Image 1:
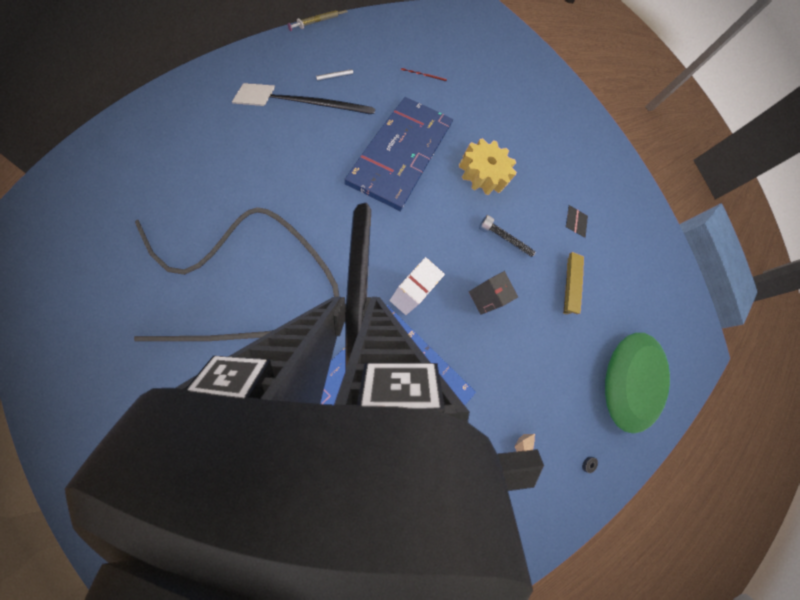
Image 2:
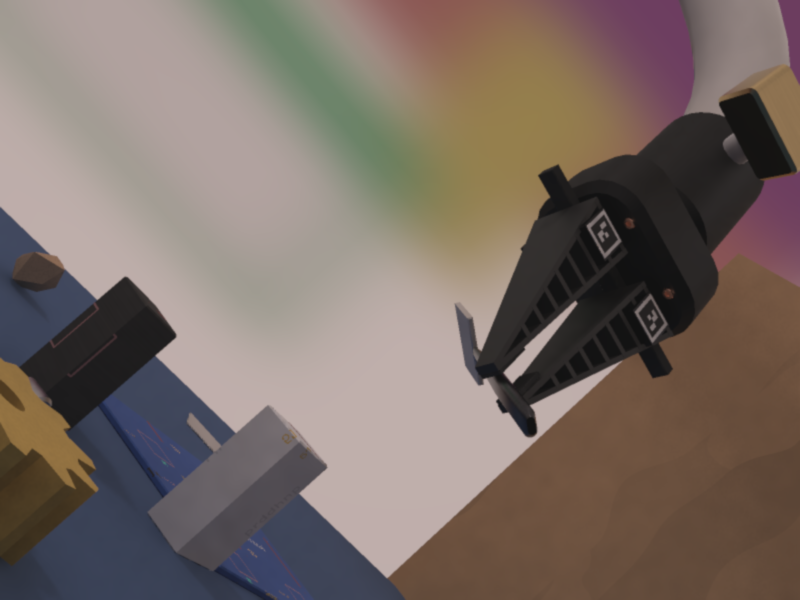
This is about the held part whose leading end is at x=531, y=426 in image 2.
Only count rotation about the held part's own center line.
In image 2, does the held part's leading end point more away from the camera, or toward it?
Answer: toward

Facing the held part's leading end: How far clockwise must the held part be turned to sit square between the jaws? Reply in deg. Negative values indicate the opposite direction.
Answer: -20.8

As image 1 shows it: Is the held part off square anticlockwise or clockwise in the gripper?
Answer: anticlockwise

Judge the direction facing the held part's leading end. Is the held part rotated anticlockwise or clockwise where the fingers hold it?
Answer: clockwise
